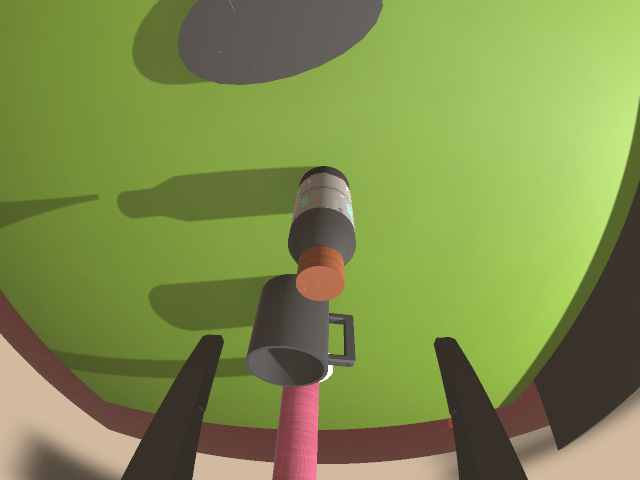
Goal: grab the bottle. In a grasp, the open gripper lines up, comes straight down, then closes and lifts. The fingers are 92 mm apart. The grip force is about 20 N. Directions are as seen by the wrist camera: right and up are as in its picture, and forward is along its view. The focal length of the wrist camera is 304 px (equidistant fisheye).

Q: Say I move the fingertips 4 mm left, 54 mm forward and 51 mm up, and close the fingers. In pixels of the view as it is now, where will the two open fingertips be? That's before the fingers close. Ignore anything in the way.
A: (242, 226) and (398, 227)

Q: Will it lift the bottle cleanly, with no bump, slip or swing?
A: No.

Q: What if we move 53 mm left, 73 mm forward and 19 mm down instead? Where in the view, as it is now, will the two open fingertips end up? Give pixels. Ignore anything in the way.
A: (186, 327) and (314, 335)

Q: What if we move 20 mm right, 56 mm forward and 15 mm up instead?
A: (282, 287) and (433, 287)

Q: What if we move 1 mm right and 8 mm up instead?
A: (224, 320) and (438, 322)

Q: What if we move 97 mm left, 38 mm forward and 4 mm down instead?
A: (107, 311) and (234, 326)

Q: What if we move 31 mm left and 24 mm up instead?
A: (157, 282) and (365, 289)

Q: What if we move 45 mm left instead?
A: (138, 329) and (331, 345)

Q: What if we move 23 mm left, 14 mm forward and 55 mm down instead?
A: (201, 419) and (371, 430)
